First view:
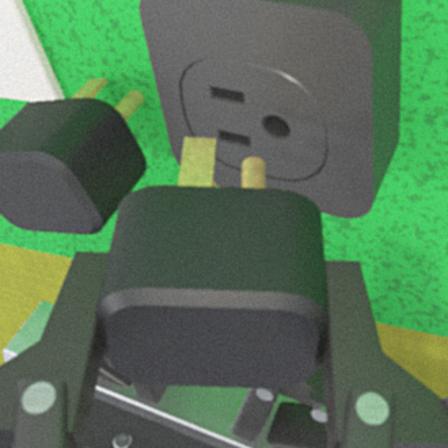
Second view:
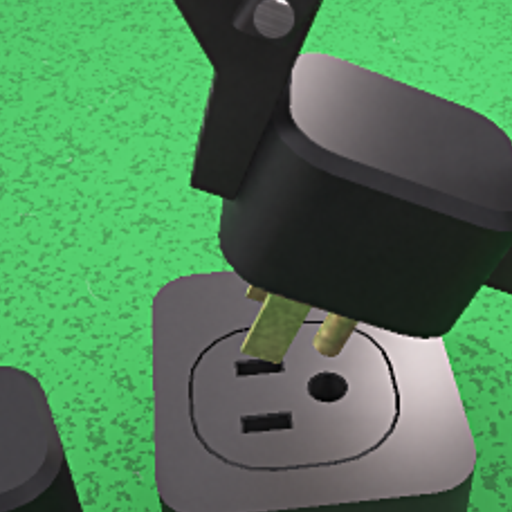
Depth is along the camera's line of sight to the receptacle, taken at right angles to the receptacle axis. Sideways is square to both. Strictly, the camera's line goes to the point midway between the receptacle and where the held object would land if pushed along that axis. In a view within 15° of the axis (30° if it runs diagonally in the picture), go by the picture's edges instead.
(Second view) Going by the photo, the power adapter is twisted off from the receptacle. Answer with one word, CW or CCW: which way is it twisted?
CW
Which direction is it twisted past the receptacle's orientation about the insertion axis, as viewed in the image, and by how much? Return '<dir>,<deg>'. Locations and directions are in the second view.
clockwise,8
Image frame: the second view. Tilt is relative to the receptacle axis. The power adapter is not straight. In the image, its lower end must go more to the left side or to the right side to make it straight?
right
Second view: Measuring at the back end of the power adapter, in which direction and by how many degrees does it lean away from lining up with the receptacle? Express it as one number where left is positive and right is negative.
-23°
